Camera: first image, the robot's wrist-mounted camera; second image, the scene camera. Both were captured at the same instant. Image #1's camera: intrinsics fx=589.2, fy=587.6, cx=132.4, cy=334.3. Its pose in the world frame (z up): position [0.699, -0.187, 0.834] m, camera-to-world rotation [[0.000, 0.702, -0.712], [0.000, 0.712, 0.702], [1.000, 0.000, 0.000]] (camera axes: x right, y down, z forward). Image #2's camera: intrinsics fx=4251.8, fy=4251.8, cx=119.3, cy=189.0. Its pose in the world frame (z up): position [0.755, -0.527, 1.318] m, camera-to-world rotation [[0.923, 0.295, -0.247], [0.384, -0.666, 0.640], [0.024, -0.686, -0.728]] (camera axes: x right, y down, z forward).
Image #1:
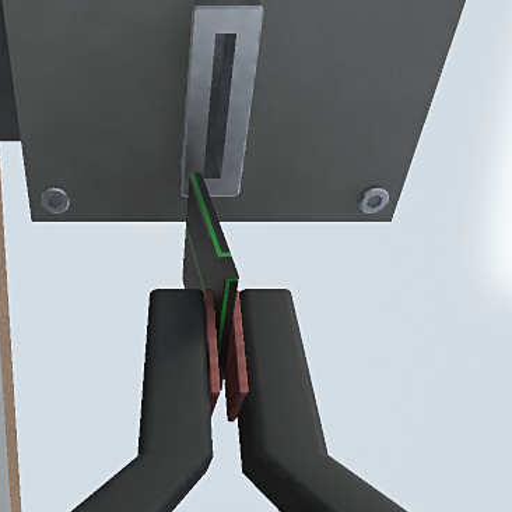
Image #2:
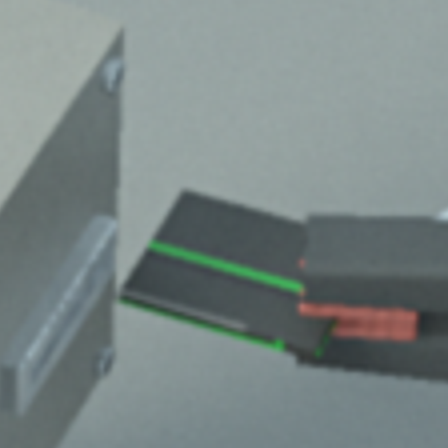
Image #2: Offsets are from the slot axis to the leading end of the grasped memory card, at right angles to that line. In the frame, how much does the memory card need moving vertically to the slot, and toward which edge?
14.5 mm, toward the bottom edge
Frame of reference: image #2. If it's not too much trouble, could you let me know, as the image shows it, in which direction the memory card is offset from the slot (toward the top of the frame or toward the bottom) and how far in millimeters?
Toward the top of the frame, 14.5 mm
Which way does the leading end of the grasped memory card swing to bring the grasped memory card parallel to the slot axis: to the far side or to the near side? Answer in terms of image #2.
Near side
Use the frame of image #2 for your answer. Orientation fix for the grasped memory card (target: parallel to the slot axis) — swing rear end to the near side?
No
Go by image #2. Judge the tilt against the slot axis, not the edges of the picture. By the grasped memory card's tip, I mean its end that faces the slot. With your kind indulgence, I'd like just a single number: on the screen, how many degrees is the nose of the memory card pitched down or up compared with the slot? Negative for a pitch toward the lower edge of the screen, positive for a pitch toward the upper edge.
-3.5°
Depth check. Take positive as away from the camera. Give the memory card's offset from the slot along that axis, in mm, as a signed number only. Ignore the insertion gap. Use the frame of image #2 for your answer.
+16.6
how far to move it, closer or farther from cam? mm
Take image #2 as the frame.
closer, 16.6 mm
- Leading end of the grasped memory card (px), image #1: (190, 228)
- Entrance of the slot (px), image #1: (218, 112)
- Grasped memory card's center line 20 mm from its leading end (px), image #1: (209, 292)
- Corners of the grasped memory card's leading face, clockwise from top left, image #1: (189, 172), (200, 171), (191, 277), (182, 278)
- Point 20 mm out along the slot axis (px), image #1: (232, 163)
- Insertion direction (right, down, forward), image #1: [0.00, -0.67, 0.74]
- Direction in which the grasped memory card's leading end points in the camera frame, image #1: [-0.09, -0.67, 0.74]
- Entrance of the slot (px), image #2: (70, 318)
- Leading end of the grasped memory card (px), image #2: (150, 244)
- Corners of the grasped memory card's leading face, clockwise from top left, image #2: (182, 187), (183, 197), (117, 302), (116, 293)
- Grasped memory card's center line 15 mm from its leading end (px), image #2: (241, 271)
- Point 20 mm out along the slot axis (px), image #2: (193, 364)
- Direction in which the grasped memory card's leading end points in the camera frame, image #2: [-0.91, -0.26, 0.33]
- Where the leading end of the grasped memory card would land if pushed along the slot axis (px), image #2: (131, 238)
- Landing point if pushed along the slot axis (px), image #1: (189, 220)
